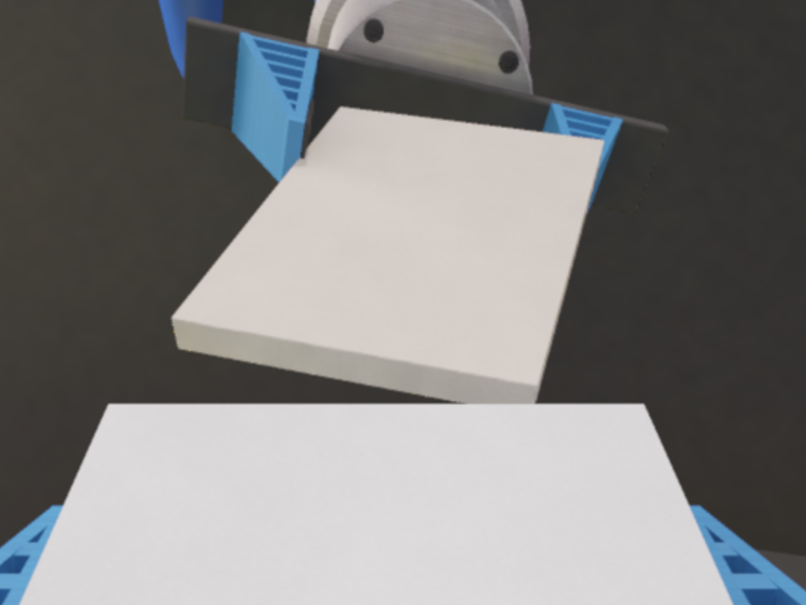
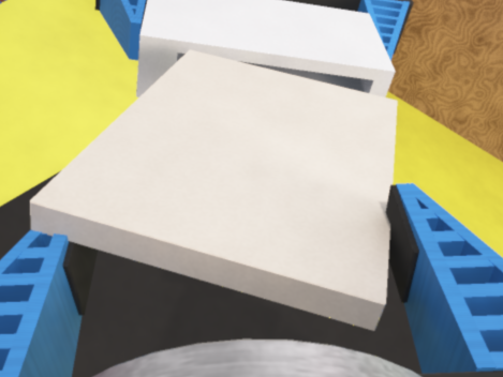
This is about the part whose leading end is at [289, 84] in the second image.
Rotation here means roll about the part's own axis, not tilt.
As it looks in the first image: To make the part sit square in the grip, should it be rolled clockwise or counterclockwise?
clockwise
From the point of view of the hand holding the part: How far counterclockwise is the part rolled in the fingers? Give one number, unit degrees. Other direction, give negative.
-12
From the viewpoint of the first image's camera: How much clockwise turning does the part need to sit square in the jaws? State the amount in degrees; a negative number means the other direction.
12
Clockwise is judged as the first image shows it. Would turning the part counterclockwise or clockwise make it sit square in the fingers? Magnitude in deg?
12° clockwise
